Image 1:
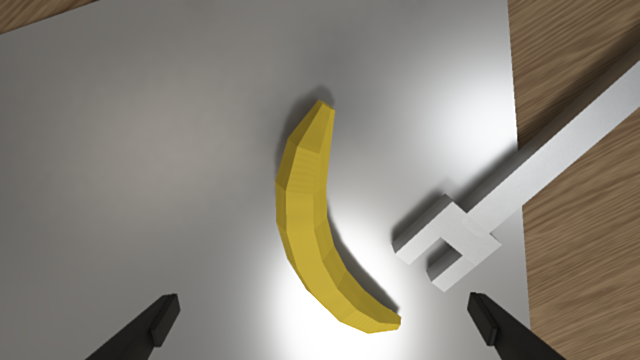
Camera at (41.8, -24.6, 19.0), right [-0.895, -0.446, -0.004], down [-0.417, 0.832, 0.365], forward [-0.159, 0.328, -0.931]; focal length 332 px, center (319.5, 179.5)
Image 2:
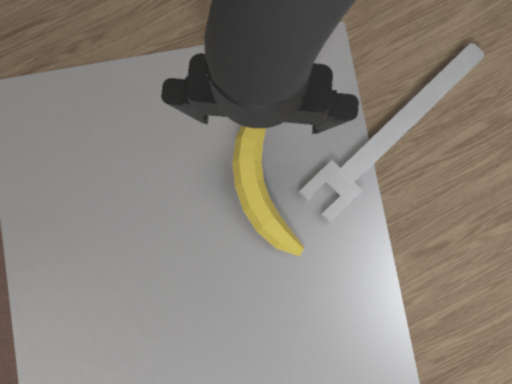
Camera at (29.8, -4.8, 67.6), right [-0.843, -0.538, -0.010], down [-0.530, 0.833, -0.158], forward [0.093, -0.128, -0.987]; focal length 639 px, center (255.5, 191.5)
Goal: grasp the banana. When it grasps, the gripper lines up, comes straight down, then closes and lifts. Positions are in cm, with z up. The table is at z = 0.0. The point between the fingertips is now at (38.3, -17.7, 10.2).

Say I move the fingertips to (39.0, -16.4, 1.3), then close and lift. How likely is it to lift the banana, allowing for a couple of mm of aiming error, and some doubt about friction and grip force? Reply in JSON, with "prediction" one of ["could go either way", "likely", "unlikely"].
{"prediction": "could go either way"}

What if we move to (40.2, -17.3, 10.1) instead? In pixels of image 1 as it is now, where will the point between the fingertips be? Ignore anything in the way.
(267, 285)

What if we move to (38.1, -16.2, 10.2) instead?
(308, 331)
